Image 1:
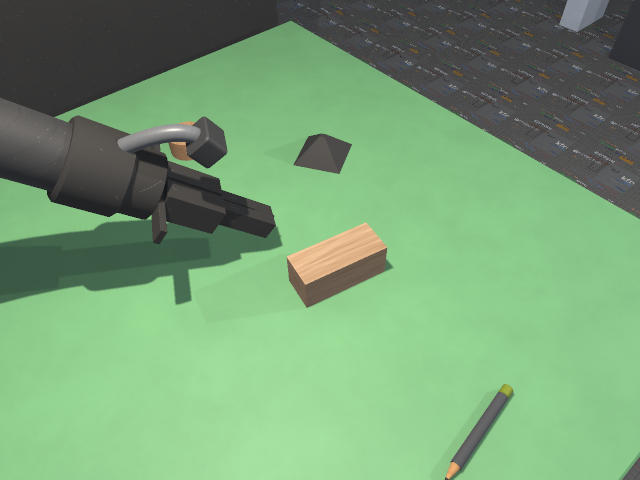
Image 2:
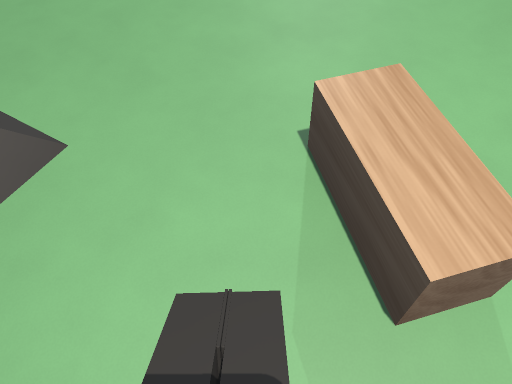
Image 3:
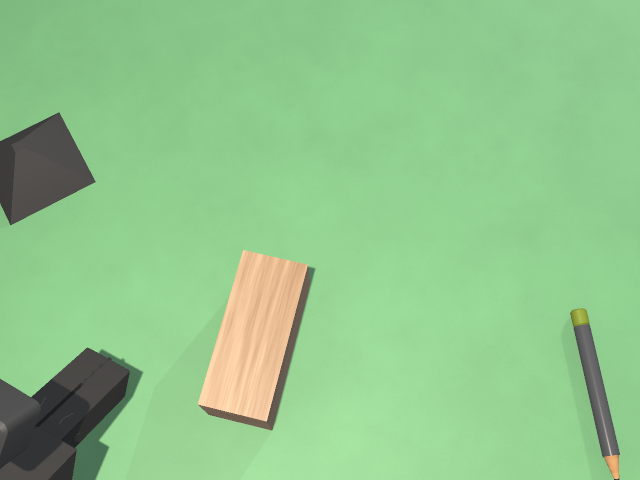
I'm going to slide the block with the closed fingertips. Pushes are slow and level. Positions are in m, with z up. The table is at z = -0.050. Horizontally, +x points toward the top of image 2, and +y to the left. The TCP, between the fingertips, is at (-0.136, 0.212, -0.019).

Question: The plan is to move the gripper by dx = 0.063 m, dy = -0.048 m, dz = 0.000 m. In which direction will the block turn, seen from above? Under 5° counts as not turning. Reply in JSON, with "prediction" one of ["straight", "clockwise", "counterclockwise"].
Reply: {"prediction": "clockwise"}
